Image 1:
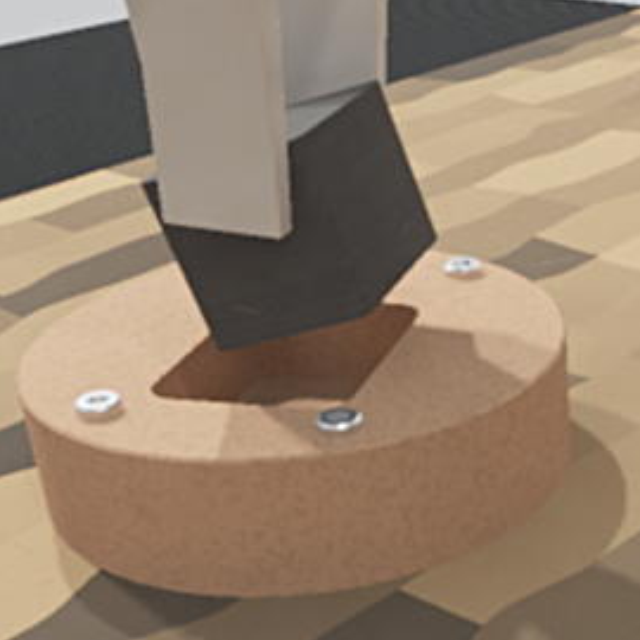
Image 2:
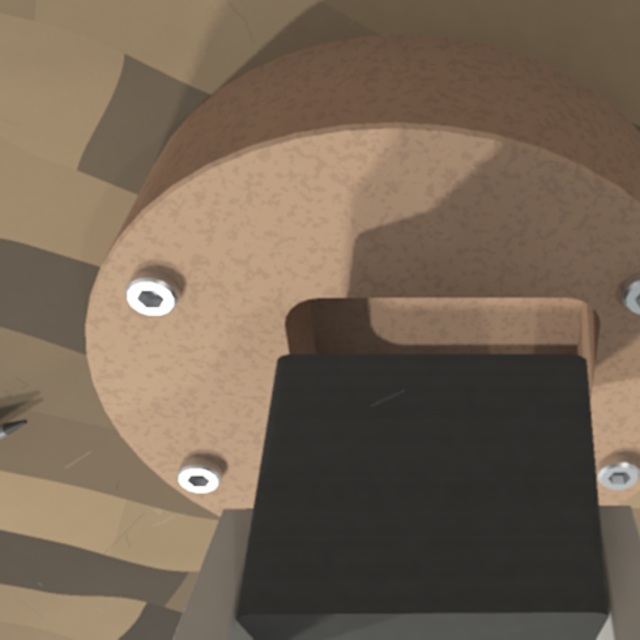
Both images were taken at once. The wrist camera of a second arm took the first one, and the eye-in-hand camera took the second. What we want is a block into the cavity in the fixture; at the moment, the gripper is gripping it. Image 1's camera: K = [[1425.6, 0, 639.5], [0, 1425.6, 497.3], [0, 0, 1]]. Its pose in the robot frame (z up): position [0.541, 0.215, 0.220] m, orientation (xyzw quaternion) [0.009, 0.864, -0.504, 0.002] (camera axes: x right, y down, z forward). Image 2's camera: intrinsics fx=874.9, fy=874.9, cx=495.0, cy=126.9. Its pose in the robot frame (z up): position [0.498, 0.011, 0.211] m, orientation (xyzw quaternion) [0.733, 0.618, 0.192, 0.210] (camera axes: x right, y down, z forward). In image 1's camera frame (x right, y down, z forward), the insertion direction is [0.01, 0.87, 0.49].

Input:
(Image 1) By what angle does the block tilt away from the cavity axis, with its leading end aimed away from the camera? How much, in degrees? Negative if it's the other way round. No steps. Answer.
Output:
-7

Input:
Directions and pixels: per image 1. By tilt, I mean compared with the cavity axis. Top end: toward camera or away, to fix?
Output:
toward

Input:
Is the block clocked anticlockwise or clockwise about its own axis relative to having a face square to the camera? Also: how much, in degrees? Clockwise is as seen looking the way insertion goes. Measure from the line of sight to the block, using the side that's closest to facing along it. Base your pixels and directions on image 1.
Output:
clockwise, 28°

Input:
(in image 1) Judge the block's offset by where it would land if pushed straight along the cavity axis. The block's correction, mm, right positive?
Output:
-8 mm

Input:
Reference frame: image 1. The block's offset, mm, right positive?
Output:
8 mm

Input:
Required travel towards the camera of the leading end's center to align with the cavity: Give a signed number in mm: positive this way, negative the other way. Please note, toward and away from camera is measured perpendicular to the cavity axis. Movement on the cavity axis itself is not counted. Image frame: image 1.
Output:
-3

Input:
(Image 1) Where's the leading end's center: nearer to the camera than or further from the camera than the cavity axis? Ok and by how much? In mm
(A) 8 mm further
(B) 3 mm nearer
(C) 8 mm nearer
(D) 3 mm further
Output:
B

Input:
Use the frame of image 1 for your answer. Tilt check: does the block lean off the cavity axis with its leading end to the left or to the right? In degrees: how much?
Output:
right, 15°

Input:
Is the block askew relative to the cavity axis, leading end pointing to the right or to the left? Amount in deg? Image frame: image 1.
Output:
right, 15°
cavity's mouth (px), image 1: (292, 348)
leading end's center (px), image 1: (333, 291)
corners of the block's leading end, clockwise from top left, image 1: (212, 354), (303, 270), (442, 235), (368, 316)
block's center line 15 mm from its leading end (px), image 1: (298, 207)
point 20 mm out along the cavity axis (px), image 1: (276, 236)
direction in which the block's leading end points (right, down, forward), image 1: [0.29, 0.86, 0.42]
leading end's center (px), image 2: (435, 400)
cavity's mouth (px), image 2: (444, 381)
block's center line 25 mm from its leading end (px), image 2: (428, 608)
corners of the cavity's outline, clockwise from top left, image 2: (280, 297), (603, 297), (584, 453), (304, 455)
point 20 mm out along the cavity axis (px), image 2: (440, 502)
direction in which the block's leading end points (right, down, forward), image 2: [-0.01, -0.76, 0.65]
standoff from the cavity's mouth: 10 mm
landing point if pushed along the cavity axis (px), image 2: (437, 342)
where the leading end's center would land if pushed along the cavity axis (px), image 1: (340, 348)
